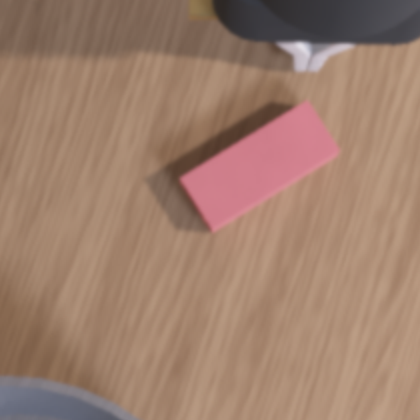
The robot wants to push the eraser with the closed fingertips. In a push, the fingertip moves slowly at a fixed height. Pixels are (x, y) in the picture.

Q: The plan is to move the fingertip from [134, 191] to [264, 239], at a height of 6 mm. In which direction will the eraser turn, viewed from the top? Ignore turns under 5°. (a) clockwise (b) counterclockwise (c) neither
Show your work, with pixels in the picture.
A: In the picture, it goes mostly right.
The center of mass is at [259, 167].
The push's line passes below the center of mass.
Pushing right, below the center of mass, turns it counterclockwise.
Answer: b
